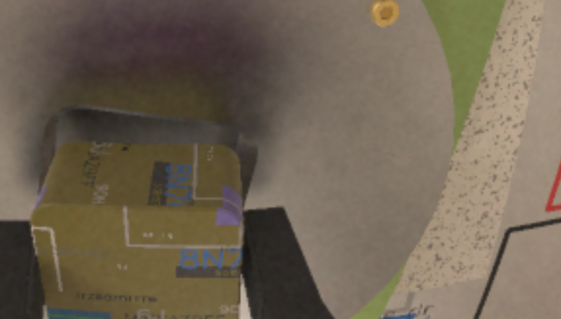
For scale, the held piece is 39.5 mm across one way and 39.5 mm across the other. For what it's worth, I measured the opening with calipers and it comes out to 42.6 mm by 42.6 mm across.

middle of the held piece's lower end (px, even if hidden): (148, 216)
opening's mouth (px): (141, 201)
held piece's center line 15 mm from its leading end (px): (142, 260)
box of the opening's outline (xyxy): [41, 108, 254, 276]
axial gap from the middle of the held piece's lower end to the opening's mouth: 3 mm
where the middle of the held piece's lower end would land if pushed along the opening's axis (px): (148, 207)
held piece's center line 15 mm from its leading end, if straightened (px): (149, 261)

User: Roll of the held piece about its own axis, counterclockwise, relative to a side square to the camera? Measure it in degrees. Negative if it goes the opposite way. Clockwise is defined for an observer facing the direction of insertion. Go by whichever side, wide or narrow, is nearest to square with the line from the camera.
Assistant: 9

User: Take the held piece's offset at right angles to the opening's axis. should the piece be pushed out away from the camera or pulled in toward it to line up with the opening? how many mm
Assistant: pulled in toward the camera, 2 mm

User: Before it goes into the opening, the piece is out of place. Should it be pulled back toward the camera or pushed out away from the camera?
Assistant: Pulled back

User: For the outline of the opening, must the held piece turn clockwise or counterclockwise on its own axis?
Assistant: clockwise

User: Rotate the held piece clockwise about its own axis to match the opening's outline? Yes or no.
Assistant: yes

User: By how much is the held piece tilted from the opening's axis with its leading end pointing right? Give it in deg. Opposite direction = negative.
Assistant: 5

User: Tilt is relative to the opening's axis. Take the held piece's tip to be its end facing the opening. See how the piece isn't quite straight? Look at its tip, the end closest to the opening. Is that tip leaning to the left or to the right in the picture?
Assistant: Right
